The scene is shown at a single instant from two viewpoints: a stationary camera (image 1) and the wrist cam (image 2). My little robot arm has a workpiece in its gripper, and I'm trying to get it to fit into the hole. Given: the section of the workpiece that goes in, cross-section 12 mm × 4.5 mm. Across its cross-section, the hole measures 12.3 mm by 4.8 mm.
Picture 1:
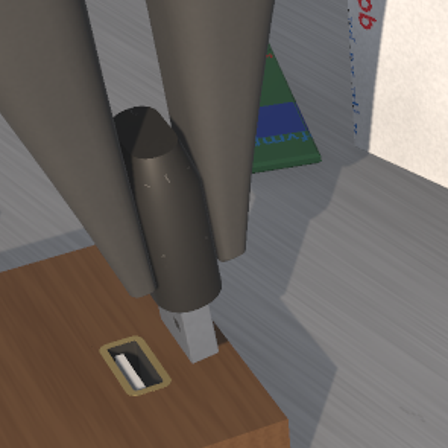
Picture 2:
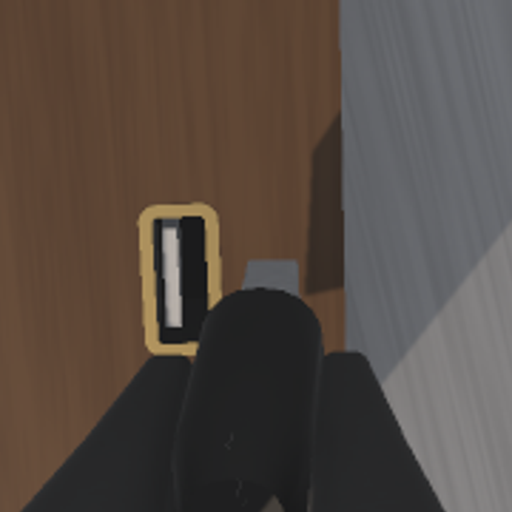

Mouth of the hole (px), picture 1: (134, 365)
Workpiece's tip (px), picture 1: (189, 336)
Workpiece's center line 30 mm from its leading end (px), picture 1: (154, 179)
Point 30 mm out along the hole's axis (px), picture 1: (111, 195)
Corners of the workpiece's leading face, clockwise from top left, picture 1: (160, 319), (187, 308), (219, 353), (192, 364)
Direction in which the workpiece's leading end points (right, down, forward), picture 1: [0.12, 0.72, 0.68]
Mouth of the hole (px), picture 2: (181, 280)
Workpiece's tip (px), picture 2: (275, 319)
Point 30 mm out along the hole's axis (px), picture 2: (176, 414)
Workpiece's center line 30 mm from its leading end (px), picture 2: (246, 495)
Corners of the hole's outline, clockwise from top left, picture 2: (151, 217), (204, 215), (210, 342), (158, 344)
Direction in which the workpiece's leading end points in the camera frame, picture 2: [0.01, -0.41, 0.91]
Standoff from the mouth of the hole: 4.2 mm
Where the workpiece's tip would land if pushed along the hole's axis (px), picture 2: (274, 303)
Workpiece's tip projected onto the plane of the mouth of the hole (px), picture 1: (192, 358)
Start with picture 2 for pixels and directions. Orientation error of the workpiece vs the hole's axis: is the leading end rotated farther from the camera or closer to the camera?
Closer
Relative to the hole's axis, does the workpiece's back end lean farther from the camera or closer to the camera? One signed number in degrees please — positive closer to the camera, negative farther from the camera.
-5.0
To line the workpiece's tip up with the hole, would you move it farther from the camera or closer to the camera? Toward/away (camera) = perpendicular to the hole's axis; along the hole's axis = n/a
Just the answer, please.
Closer
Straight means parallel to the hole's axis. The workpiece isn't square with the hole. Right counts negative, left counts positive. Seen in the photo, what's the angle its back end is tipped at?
6.5°
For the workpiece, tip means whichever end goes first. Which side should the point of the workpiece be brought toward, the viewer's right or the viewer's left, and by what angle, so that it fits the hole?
The viewer's left, 6.5°
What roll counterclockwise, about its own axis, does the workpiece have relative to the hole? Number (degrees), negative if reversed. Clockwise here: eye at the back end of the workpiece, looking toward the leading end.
1.0
